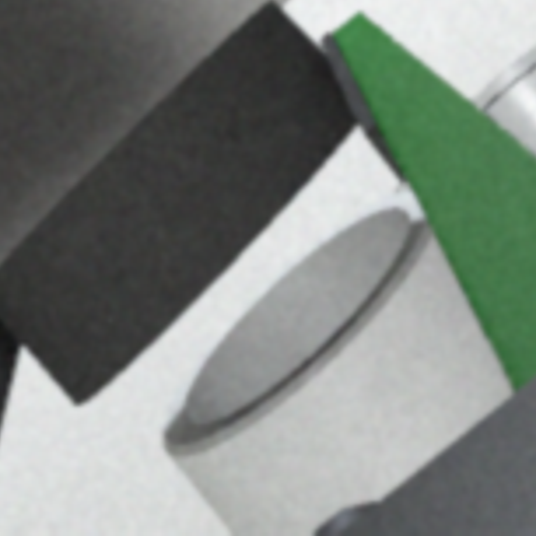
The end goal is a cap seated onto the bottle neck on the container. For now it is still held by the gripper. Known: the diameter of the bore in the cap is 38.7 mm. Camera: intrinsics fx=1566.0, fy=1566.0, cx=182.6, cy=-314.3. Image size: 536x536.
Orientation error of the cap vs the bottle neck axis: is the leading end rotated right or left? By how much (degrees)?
Right, 3°
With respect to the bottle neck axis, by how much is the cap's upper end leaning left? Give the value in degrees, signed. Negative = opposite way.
3
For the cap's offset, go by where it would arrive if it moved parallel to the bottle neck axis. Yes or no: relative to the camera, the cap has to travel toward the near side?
No
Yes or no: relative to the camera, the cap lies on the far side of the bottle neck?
No
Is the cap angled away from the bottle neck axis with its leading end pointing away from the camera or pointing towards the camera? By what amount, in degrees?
Towards, 8°
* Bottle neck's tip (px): [295, 311]
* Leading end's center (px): [228, 250]
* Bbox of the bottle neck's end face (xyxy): [163, 190, 429, 444]
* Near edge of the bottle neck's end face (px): [328, 349]
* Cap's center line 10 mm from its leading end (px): [159, 175]
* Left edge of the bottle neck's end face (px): [163, 435]
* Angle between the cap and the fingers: 101°
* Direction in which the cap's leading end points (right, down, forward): [0.69, 0.69, -0.21]
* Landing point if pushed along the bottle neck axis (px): [299, 336]
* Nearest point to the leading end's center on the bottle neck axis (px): [228, 229]
